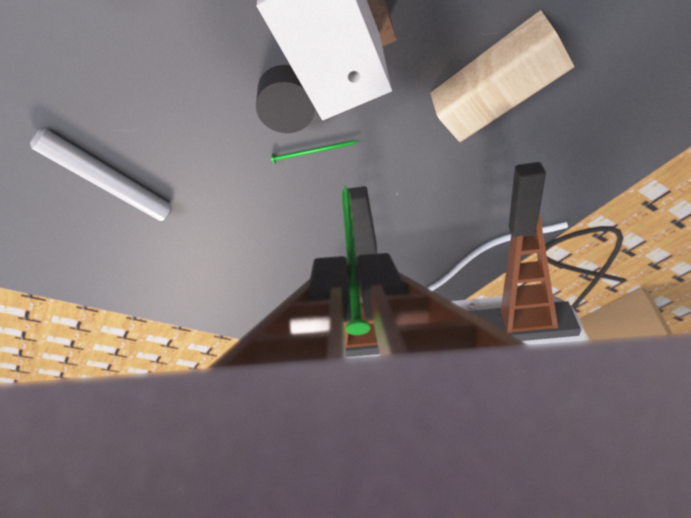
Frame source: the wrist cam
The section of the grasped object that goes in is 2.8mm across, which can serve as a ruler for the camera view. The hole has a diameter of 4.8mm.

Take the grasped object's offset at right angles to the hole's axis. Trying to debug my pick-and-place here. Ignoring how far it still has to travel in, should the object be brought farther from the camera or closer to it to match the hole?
Closer

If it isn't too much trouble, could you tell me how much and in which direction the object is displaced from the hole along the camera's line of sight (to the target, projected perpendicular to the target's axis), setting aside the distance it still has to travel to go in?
12 mm away from the camera

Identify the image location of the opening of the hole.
x=353, y=76

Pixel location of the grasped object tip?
x=345, y=185

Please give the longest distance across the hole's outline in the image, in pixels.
13 px

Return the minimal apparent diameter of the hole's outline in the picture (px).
12 px

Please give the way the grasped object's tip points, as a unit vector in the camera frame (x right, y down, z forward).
[-0.06, -0.79, 0.61]

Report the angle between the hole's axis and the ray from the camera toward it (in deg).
31°

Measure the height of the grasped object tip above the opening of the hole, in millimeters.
43 mm

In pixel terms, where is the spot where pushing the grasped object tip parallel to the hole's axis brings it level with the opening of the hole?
x=338, y=108
